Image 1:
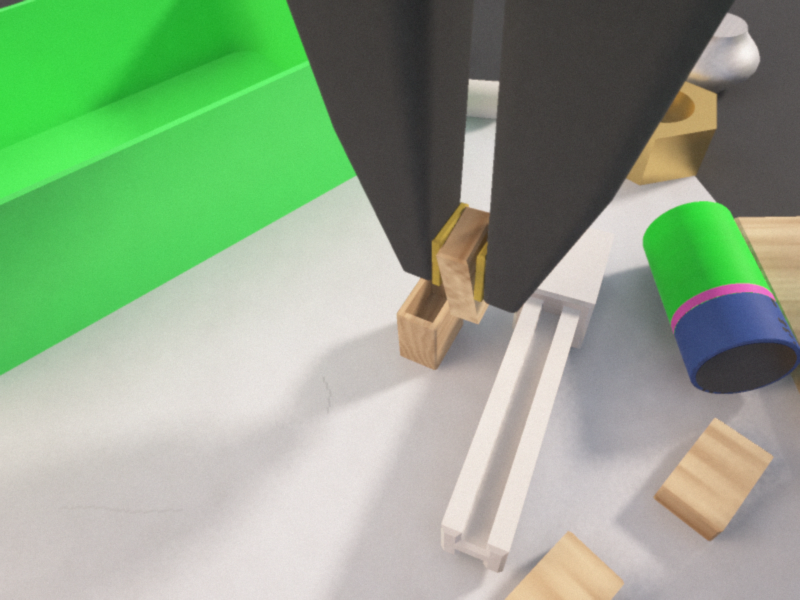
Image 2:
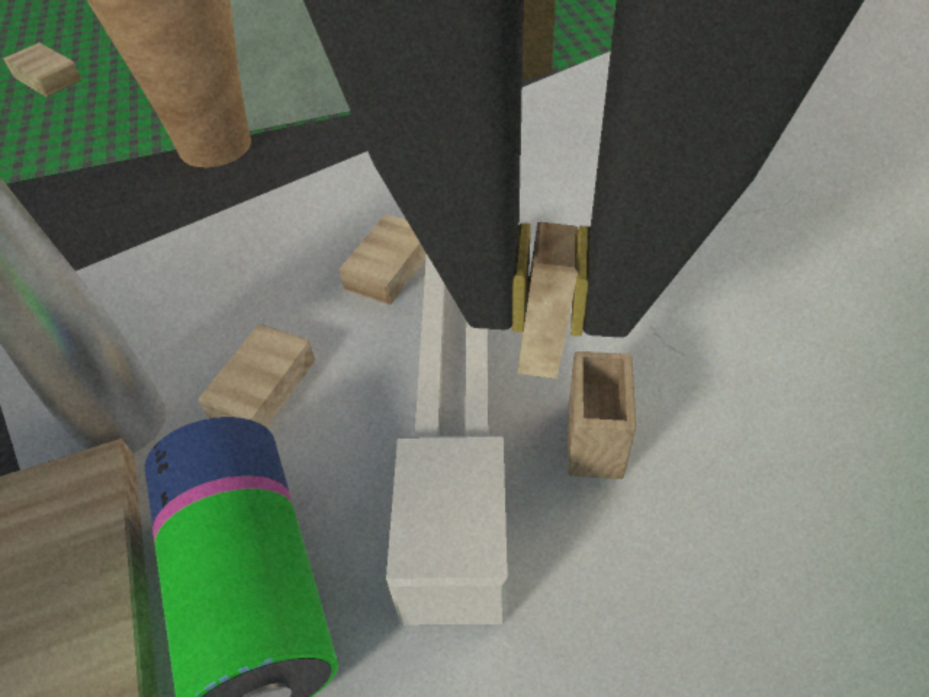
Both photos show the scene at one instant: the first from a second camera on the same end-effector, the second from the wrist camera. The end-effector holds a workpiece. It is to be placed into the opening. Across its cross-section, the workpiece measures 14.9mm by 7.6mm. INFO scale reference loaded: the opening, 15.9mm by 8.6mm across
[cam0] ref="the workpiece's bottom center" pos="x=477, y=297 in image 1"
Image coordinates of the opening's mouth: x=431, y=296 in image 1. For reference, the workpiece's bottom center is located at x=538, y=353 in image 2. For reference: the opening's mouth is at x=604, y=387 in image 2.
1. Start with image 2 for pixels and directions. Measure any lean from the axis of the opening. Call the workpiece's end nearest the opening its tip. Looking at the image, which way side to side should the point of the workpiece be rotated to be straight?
Right

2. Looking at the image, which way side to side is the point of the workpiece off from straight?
Left

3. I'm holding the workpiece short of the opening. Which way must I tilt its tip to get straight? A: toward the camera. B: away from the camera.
B

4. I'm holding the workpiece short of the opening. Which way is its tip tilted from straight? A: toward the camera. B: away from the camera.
A

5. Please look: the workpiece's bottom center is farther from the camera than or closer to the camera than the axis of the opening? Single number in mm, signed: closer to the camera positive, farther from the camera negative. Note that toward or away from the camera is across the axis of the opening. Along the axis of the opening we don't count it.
0

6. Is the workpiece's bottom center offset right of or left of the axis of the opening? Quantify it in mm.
14 mm left

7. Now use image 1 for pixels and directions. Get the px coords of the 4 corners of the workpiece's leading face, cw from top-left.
x=477, y=273, x=499, y=280, x=477, y=322, x=454, y=314

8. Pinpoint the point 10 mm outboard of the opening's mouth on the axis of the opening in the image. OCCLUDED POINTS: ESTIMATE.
x=431, y=272

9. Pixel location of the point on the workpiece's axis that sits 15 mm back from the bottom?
x=471, y=262

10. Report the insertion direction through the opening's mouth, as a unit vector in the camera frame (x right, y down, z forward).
[0.05, 0.63, 0.78]

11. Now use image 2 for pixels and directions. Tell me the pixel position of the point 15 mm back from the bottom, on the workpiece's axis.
x=548, y=292

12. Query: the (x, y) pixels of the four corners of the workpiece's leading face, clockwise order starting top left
x=524, y=329, x=555, y=333, x=553, y=378, x=520, y=374

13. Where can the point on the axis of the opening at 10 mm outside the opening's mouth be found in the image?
x=609, y=356

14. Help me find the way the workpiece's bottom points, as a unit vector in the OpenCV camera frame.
[-0.06, 0.75, 0.66]

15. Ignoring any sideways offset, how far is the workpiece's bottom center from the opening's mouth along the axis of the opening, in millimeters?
8 mm

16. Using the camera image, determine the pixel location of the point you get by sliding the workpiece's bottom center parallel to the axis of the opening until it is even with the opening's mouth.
x=537, y=379

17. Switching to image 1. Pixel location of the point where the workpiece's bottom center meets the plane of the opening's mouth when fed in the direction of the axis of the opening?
x=475, y=317

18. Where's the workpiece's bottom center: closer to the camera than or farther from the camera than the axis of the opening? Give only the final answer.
Closer

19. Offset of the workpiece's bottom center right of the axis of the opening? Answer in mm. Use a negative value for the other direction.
12

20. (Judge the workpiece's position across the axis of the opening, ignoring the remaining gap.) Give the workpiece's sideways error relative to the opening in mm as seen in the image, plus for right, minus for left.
+12 mm
